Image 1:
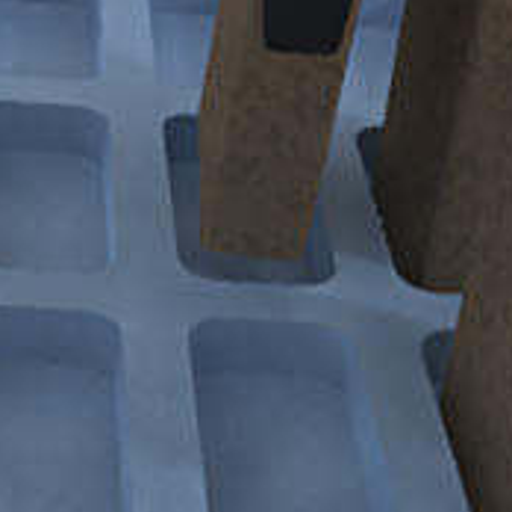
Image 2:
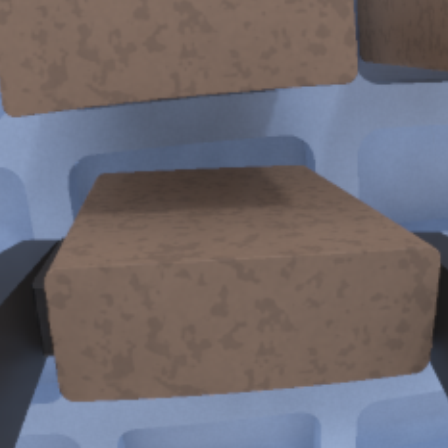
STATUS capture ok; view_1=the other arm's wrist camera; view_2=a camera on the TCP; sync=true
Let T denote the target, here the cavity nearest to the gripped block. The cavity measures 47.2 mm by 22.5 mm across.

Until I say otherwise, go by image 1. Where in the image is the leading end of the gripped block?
[247, 178]

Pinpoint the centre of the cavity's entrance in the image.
[244, 193]

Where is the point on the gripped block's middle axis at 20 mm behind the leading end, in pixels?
[272, 60]

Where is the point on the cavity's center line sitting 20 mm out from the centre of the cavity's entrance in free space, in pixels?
[261, 73]

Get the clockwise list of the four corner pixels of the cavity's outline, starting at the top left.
[160, 111], [298, 120], [341, 288], [180, 278]

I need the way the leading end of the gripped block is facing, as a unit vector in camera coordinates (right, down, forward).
[-0.15, 0.87, 0.46]

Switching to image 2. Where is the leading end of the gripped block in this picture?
[204, 207]

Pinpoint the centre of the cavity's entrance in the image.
[194, 202]

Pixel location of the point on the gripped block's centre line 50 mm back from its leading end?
[246, 311]

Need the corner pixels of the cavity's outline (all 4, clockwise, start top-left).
[63, 158], [313, 133], [318, 245], [81, 269]

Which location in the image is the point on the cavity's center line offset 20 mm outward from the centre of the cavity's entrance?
[196, 234]

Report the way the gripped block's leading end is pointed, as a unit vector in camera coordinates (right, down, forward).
[-0.11, -0.27, 0.96]

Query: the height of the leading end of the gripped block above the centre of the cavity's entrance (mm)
3.7 mm

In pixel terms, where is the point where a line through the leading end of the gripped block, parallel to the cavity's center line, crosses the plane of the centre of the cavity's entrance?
[204, 202]

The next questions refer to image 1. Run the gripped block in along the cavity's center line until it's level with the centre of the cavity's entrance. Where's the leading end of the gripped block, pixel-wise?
[244, 199]

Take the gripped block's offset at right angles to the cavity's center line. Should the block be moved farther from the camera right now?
Yes

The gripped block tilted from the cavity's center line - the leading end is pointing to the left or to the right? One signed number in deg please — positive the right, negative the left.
-2.8

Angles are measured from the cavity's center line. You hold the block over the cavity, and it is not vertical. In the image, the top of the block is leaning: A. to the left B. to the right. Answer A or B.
B

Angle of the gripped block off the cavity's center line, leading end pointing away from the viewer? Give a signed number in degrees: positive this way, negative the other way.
2.7

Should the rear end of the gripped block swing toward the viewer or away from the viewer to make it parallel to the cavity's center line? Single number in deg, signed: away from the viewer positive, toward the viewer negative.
2.7

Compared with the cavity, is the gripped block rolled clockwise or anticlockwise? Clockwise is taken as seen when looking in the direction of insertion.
clockwise

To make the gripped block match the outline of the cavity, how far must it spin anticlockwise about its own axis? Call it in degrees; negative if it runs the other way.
3.8
